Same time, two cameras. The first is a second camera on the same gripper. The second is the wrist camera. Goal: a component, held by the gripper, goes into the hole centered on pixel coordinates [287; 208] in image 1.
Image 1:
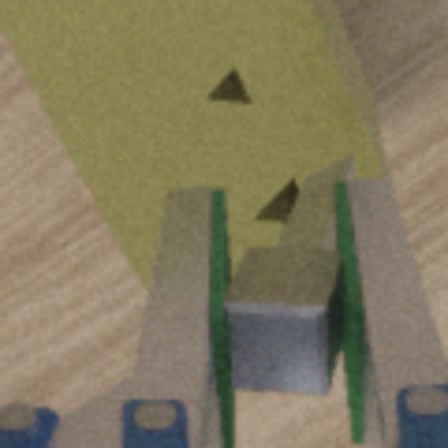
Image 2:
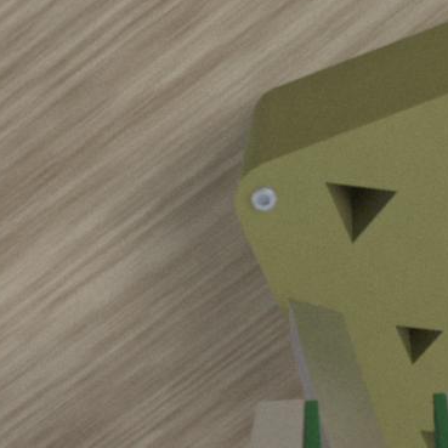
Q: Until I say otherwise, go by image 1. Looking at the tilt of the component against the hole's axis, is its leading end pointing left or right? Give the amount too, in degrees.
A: 11° right
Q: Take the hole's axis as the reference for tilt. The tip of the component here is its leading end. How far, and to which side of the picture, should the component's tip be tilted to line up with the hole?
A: 11° to the left
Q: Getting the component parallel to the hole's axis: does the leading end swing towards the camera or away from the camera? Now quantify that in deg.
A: 12° towards
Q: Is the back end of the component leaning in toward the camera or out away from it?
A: toward
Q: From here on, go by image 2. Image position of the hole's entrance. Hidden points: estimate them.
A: (358, 206)
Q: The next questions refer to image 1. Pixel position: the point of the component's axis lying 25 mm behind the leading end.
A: (316, 238)
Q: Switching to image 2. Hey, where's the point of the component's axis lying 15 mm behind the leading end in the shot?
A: (326, 383)
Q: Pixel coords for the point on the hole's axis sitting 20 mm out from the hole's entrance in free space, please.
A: (360, 261)
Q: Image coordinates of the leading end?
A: (307, 318)
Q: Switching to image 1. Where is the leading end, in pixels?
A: (338, 178)
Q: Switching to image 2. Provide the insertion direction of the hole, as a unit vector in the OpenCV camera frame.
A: [-0.04, -0.32, 0.95]
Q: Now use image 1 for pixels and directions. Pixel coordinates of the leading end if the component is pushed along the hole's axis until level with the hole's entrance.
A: (333, 143)
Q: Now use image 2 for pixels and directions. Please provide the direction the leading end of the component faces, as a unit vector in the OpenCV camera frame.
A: [-0.25, -0.48, 0.84]
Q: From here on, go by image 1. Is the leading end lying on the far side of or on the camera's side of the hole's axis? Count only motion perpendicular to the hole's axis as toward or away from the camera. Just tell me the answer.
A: camera's side
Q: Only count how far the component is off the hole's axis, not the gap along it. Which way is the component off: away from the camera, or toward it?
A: toward
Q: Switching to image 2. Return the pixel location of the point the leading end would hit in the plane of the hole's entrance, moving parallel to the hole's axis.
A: (309, 283)
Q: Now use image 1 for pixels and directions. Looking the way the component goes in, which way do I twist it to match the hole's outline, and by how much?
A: Counterclockwise, 19°
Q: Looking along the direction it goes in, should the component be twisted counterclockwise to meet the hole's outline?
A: Yes.
